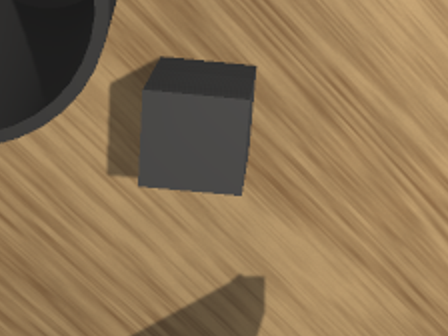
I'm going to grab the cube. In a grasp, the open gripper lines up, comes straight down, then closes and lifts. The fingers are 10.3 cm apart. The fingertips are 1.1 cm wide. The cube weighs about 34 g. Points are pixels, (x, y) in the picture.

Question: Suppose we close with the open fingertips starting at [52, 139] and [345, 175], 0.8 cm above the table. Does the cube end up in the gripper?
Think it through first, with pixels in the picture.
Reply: Way in: clear.
The fingers overlap it by 2.6 cm from their tips.
Width at the pads: 3.3 cm
Once gripped, the pads press on it head-on.
Weight: about 34 g
Center of mass: [199, 123], 1.6 cm horizontally from the middle of where it's gripped
The pads can hold that.
Answer: Yes.
